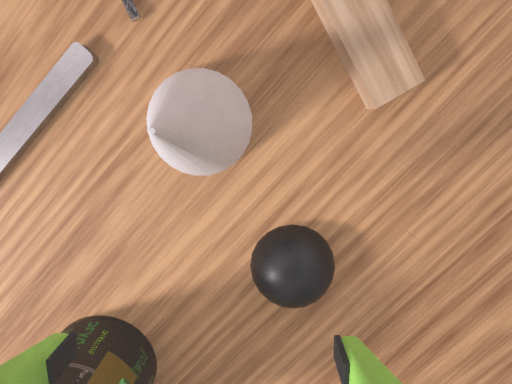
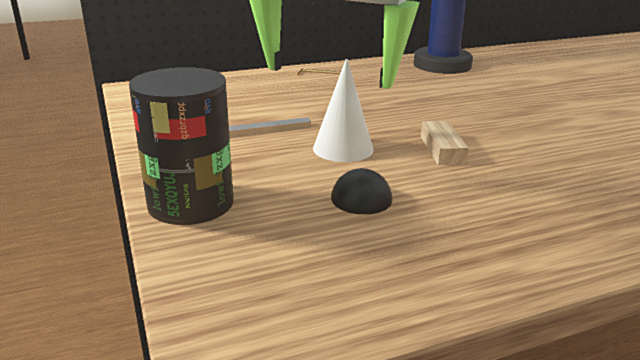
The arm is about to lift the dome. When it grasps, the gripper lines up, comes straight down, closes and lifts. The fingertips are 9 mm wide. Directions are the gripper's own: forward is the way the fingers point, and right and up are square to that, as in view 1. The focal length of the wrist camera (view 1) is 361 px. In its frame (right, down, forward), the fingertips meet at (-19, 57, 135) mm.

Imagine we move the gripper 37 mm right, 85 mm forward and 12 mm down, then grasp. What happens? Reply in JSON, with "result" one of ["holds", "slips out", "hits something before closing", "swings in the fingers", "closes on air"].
{"result": "slips out"}

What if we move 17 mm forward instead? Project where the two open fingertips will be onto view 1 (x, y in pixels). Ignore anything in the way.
(97, 318) and (325, 320)

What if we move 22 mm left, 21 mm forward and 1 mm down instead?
(53, 312) and (273, 314)

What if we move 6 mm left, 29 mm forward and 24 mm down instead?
(100, 349) and (305, 351)

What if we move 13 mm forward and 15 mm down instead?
(95, 354) and (325, 356)

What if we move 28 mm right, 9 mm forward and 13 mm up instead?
(157, 298) and (403, 300)

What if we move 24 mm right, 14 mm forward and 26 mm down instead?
(155, 377) and (380, 380)

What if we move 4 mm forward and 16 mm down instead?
(87, 370) and (329, 373)
